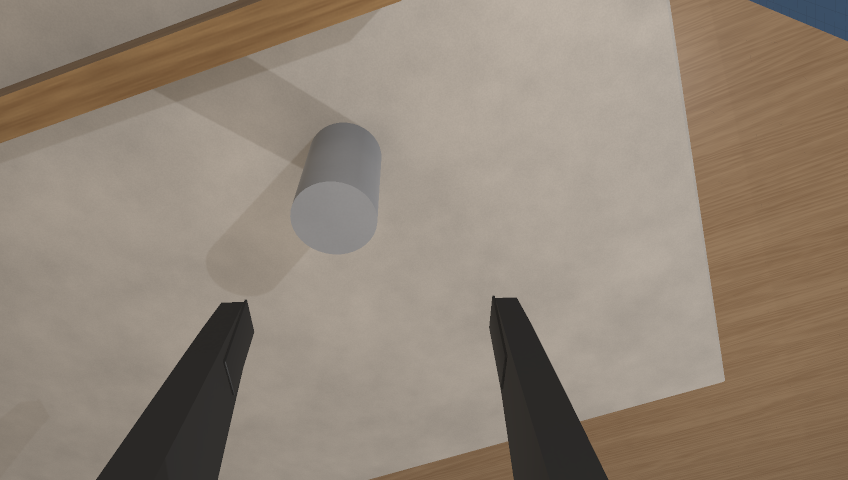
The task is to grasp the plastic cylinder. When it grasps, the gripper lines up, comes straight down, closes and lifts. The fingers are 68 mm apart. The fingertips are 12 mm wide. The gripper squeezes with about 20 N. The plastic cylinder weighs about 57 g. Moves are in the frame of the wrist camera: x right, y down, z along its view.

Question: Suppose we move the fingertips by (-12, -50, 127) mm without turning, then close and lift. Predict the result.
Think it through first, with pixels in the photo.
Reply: Open fingertips: (304, 184) and (437, 183)
Their height above the table: 8 mm
Way in: clear.
The fingers overlap it by 52 mm from their tips.
Width at the pads: 34 mm
Once gripped, the pads press on it head-on.
Weight: about 57 g
Center of mass: (340, 184), 13 mm horizontally from the middle of where it's gripped
The pads can hold that.
Answer: It's held firmly, and lifts cleanly.

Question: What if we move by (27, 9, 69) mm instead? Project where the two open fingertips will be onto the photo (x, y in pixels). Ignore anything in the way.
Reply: (369, 315) and (536, 312)

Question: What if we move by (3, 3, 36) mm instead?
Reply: (290, 310) and (485, 306)
